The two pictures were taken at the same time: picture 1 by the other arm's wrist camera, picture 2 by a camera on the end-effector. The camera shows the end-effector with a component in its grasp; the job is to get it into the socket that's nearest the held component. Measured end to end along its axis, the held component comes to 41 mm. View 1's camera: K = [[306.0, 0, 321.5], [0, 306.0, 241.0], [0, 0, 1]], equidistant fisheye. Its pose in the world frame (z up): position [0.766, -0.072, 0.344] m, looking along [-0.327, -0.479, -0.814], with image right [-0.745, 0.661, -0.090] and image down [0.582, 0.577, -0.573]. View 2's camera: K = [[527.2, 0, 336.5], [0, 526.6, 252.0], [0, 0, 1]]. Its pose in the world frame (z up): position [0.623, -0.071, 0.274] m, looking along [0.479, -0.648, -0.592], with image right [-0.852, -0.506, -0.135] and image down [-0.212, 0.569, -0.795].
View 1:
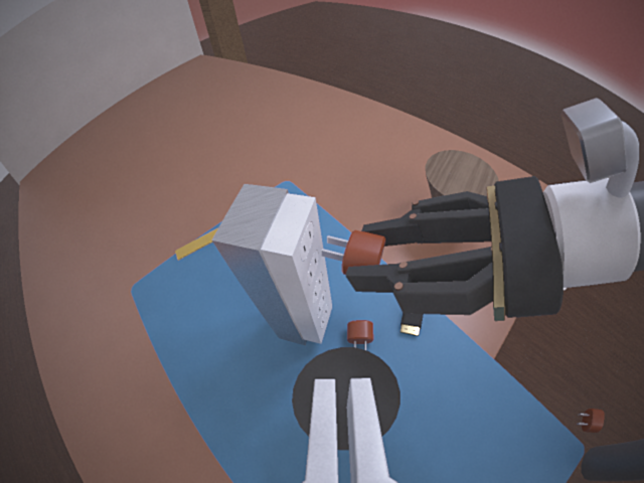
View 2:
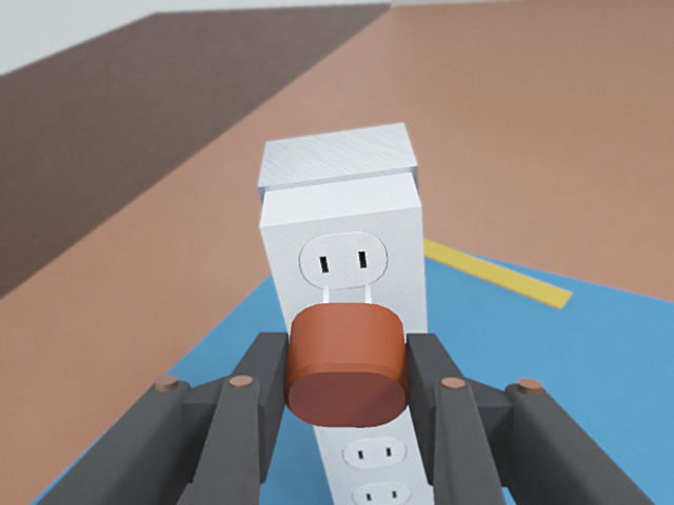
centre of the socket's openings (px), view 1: (307, 241)
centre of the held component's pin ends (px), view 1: (324, 245)
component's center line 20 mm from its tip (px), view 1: (351, 252)
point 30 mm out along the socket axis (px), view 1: (348, 249)
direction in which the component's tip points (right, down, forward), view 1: [-0.94, -0.23, 0.23]
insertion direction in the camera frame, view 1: [-0.96, -0.18, 0.23]
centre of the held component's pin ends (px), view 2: (347, 291)
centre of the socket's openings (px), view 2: (343, 262)
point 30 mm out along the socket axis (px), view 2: (347, 327)
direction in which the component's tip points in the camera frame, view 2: [0.02, -0.62, 0.78]
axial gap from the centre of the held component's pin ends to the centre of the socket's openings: 12.2 mm
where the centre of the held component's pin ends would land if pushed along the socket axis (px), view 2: (345, 267)
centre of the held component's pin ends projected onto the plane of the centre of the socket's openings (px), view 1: (307, 242)

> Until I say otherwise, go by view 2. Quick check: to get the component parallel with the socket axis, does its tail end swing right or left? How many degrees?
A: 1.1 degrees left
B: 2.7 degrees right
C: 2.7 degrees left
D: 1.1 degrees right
B

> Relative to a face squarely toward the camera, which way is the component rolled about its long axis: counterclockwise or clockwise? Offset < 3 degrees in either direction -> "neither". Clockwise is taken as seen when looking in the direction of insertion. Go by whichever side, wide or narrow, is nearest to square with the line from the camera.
neither

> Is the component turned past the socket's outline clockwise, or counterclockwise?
clockwise

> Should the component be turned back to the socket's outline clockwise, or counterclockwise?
counterclockwise

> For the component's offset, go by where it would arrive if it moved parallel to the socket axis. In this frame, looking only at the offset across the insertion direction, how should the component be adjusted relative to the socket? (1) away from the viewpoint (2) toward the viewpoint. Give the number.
2

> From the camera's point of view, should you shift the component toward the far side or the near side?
The near side

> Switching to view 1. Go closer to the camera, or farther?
Closer.

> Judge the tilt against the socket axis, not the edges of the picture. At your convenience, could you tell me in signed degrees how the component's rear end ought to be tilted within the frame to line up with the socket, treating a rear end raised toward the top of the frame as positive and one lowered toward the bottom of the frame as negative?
+3.4°
